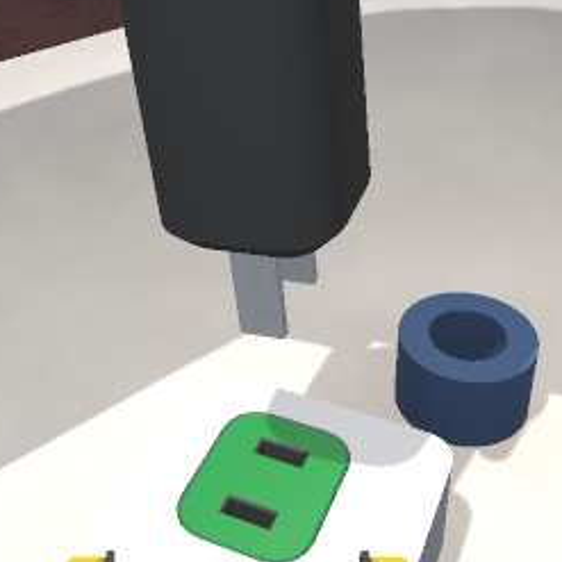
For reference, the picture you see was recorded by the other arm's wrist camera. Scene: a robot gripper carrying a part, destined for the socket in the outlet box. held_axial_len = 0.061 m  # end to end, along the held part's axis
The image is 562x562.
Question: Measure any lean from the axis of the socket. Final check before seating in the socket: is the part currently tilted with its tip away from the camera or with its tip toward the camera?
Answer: It is tilted with its tip 2.5° toward the camera.
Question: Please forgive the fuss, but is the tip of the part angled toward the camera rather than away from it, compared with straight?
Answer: Yes
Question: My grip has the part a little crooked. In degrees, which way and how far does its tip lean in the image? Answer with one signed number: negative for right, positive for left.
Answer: -5.0°
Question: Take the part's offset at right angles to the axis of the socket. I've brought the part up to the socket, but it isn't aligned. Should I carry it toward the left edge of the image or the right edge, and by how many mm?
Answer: The left edge, 2.9 mm
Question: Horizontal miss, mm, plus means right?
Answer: 2.9 mm
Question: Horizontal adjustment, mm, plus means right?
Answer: -2.9 mm
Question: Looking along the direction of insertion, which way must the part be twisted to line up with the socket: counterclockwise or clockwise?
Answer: clockwise
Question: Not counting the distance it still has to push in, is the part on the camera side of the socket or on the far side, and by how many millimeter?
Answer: On the far side, 2.5 mm.
